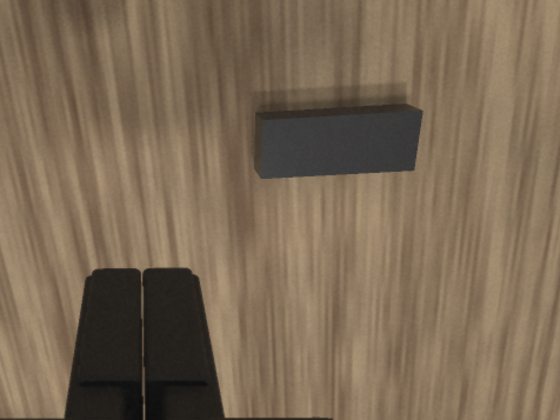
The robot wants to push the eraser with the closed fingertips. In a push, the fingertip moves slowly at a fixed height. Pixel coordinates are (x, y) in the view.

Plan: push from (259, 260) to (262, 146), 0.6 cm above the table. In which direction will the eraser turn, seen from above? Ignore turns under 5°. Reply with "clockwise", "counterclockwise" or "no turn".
clockwise

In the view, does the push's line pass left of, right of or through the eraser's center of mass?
Left of it

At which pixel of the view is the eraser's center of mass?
(333, 141)

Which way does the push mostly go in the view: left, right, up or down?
up
